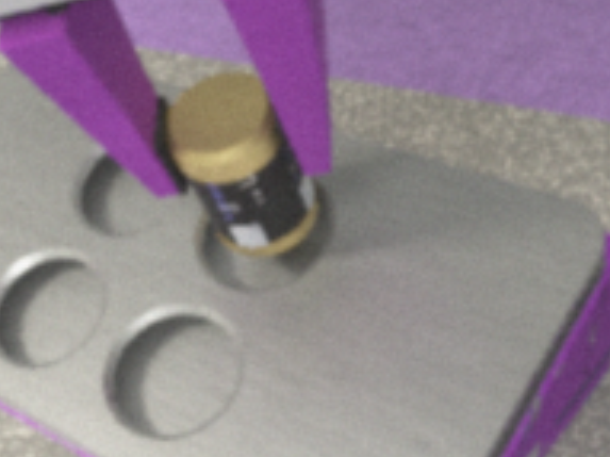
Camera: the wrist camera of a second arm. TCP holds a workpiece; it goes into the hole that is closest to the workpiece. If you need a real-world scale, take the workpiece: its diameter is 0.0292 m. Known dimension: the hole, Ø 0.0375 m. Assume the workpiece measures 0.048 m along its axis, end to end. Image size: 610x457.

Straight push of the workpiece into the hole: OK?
Yes. It's lined up and straight, so slide it straight in.
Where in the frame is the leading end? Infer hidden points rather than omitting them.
(267, 215)
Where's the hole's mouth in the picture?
(263, 229)
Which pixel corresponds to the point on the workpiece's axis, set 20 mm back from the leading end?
(248, 176)
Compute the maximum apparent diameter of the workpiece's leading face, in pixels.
90
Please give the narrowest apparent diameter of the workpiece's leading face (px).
71
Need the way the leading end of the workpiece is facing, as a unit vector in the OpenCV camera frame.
[0.42, 0.49, 0.76]
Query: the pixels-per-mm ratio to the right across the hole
3.6
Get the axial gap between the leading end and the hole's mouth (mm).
3
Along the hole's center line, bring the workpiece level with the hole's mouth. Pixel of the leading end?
(270, 222)
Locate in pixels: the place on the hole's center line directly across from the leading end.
(260, 222)
